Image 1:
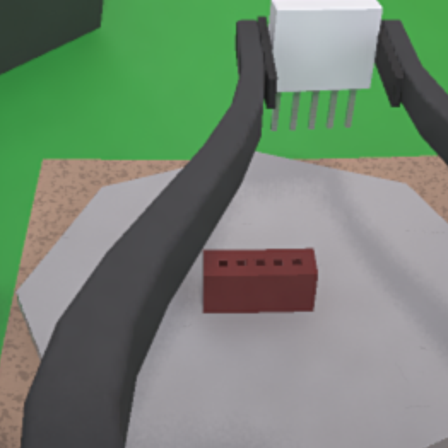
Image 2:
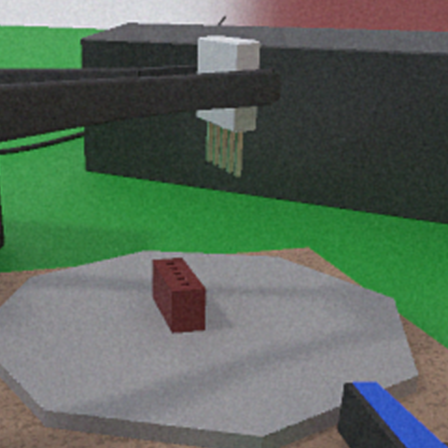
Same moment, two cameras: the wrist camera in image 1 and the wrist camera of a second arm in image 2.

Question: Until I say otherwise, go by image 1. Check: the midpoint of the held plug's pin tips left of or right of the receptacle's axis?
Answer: right
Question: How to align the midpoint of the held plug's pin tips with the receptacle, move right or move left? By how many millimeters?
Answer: left, 7.4 mm
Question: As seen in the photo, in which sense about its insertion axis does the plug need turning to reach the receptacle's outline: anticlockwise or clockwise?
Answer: clockwise
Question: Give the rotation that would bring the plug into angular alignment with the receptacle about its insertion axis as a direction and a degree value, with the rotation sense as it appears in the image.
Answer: clockwise 7 deg
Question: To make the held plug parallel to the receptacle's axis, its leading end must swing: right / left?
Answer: right
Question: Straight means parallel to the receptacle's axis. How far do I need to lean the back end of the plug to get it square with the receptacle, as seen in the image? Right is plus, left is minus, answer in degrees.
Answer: -2°
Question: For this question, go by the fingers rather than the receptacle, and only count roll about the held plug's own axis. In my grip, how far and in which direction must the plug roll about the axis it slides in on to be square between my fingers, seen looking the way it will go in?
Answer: 7° clockwise
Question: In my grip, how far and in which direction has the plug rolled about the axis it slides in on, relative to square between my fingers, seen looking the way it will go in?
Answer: 7° counterclockwise
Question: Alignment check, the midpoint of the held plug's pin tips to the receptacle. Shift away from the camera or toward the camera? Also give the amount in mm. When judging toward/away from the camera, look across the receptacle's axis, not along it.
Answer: toward, 8.7 mm
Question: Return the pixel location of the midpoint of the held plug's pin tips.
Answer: [310, 128]
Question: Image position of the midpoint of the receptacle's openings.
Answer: [260, 262]
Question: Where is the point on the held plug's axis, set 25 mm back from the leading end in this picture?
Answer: [327, 5]
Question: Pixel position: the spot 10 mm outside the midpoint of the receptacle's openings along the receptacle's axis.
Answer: [262, 222]
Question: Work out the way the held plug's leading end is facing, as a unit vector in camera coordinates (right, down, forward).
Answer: [-0.04, 0.90, 0.43]
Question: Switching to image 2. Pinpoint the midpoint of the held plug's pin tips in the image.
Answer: [222, 167]
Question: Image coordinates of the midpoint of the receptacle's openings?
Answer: [177, 273]
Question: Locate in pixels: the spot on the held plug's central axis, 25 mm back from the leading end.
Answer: [227, 42]
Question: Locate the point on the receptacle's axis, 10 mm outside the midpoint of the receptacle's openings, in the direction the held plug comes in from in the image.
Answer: [177, 232]
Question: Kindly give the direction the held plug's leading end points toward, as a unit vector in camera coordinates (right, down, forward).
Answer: [0.06, 0.92, 0.39]
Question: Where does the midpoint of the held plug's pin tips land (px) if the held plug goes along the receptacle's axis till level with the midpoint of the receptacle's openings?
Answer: [220, 283]
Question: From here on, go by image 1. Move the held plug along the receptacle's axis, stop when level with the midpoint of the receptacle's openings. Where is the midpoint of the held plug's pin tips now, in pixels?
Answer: [300, 235]
